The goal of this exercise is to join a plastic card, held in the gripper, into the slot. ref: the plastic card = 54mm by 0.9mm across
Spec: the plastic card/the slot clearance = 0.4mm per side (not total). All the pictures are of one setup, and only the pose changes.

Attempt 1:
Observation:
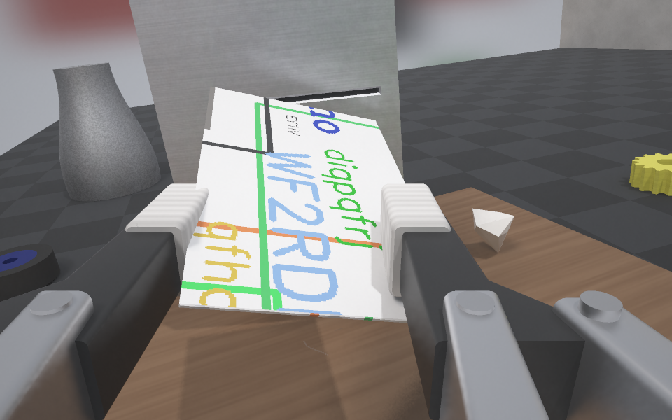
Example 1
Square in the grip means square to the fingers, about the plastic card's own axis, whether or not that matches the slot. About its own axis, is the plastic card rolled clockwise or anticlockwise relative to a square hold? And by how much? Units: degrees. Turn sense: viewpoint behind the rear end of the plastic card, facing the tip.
clockwise, 17 deg

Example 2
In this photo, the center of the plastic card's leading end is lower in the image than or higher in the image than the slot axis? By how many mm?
0.0 mm

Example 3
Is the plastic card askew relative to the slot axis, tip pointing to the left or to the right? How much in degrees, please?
left, 9 deg

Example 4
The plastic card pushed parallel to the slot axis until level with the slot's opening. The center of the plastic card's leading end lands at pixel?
[300, 98]

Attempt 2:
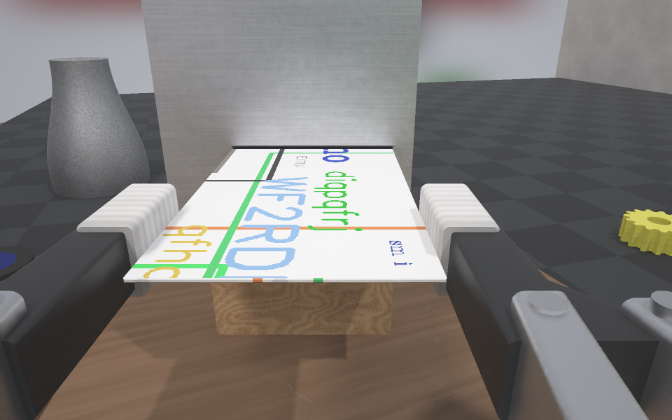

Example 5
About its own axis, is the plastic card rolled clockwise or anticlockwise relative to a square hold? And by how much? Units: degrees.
0 deg

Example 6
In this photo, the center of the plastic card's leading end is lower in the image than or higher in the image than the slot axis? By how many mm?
0.0 mm

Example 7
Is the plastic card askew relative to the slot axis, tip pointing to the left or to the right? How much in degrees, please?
0 deg

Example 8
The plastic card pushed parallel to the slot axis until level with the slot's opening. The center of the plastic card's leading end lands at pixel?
[312, 149]

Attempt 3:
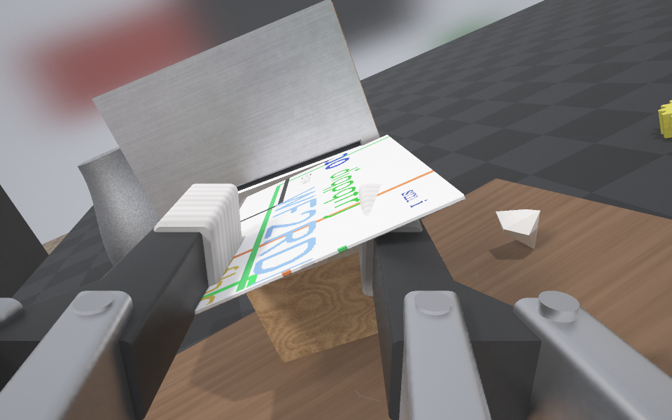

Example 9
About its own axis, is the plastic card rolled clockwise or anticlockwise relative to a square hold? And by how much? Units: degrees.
anticlockwise, 24 deg

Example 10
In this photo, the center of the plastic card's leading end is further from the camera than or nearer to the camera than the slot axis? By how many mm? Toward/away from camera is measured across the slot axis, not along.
nearer, 5.0 mm

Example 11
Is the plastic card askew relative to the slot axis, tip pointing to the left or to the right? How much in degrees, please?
left, 1 deg

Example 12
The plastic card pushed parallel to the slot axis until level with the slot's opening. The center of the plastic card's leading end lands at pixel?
[315, 164]

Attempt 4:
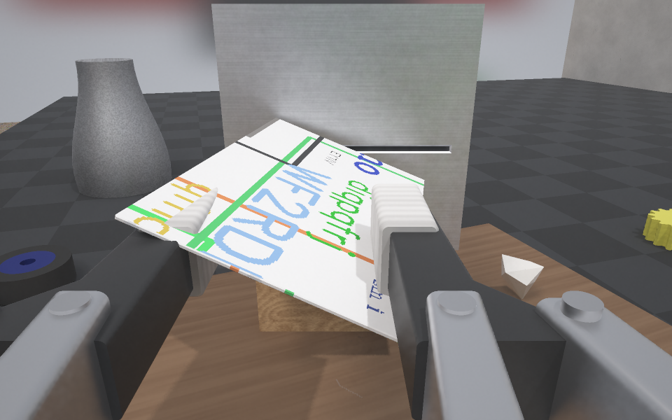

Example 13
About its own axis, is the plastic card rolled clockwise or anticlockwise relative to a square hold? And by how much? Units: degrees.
clockwise, 20 deg

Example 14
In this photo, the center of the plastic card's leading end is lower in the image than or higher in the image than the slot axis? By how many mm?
higher, 1.5 mm

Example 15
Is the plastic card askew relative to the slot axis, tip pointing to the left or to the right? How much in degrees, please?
right, 11 deg

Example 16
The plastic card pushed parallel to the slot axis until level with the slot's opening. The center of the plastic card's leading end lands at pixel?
[349, 145]

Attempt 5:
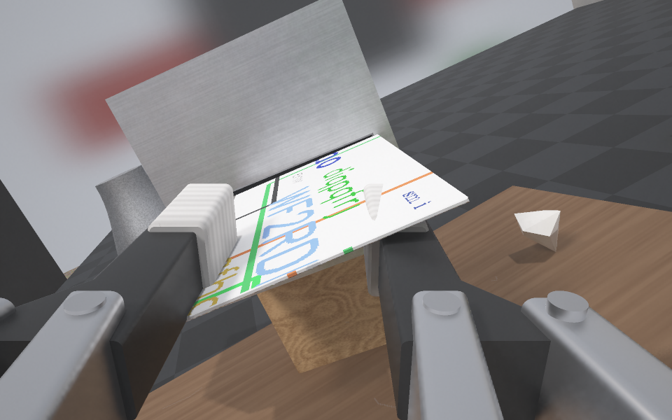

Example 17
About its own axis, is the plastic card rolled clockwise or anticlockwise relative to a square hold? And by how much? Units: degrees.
anticlockwise, 23 deg

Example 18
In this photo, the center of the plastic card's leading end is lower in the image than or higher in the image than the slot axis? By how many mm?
higher, 1.0 mm

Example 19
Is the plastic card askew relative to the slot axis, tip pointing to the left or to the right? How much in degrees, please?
left, 7 deg

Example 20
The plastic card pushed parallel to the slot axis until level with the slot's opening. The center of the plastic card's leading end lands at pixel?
[306, 164]

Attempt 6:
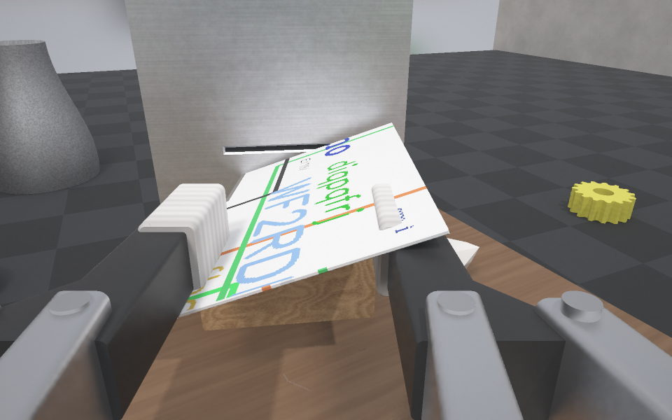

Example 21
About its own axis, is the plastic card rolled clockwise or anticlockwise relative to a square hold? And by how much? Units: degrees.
anticlockwise, 19 deg

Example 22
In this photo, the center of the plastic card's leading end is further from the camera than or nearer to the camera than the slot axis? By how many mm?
further, 0.7 mm

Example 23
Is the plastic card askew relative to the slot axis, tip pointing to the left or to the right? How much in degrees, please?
right, 7 deg

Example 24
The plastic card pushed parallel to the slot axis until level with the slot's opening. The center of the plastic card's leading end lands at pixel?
[315, 147]

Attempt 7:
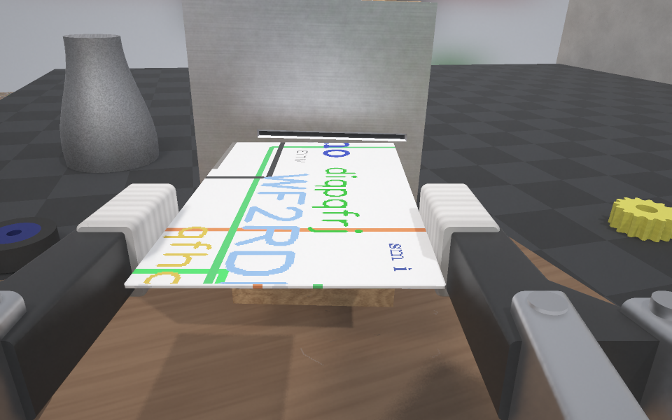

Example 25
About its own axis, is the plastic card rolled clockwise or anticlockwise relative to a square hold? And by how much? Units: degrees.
0 deg

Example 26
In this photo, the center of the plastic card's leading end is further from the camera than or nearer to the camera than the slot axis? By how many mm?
nearer, 1.4 mm

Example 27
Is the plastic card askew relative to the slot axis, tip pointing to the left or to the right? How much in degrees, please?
0 deg

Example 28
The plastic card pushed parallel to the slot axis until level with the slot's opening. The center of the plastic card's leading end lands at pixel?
[315, 129]

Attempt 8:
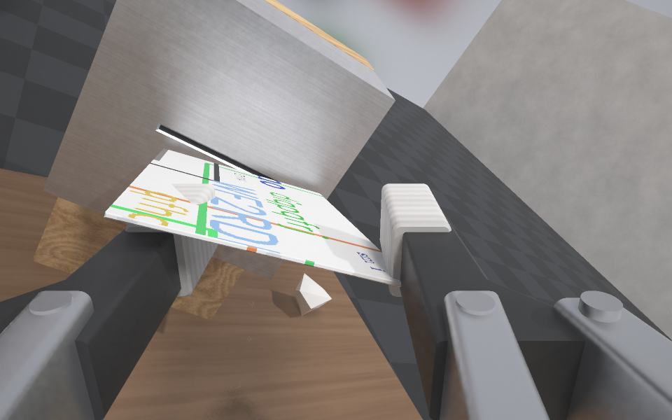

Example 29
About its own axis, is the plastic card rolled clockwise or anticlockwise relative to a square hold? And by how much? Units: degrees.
clockwise, 19 deg

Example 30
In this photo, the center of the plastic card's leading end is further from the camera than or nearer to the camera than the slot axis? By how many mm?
further, 1.2 mm

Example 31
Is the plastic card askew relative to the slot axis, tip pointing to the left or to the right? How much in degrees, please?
left, 4 deg

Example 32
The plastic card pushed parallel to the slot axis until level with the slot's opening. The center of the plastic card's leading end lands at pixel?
[245, 169]
